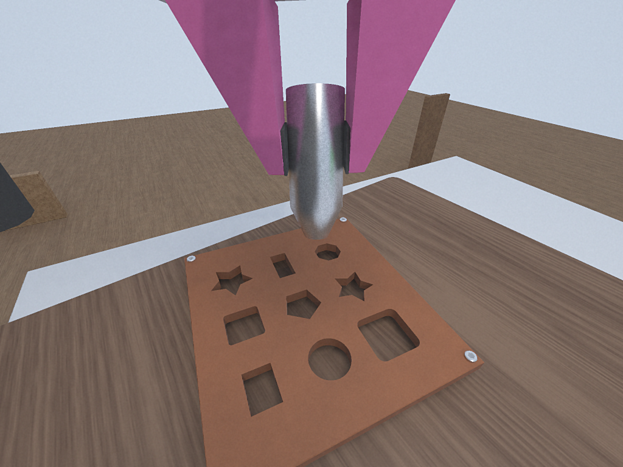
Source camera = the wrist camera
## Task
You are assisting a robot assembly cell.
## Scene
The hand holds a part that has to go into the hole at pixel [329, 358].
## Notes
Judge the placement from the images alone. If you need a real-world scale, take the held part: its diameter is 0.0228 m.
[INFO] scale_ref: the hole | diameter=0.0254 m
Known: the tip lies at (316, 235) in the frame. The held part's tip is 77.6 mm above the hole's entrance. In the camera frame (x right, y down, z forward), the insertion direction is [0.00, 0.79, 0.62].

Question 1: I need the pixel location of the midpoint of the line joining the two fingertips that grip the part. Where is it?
(316, 169)

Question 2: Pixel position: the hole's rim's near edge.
(329, 380)

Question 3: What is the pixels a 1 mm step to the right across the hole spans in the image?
1.7

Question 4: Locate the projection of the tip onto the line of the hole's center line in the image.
(338, 260)

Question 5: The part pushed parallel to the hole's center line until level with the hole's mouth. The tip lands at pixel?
(314, 333)

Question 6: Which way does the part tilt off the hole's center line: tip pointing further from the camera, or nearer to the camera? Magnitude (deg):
20 deg nearer

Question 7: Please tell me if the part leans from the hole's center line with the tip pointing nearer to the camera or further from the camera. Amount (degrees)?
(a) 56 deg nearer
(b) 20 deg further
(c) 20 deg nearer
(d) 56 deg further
c

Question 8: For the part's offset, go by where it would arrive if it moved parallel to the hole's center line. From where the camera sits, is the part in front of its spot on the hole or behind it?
behind

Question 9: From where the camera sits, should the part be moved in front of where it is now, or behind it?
in front
